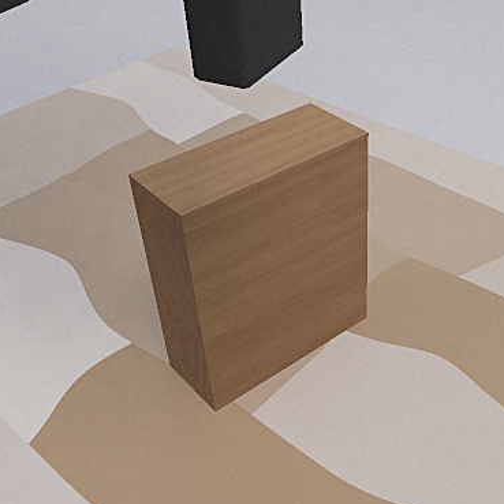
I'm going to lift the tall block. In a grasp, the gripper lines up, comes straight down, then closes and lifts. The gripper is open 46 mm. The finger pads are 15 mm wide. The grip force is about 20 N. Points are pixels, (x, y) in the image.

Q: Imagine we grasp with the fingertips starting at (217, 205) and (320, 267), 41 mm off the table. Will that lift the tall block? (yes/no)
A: yes
